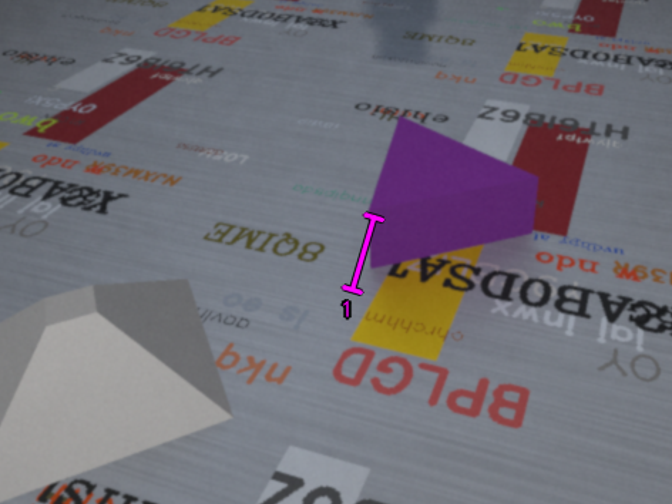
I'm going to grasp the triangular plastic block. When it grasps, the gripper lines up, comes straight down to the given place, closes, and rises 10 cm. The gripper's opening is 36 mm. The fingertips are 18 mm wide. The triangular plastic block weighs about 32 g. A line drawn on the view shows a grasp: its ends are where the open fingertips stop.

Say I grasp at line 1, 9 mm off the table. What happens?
A finger hits the triangular plastic block on the way in.
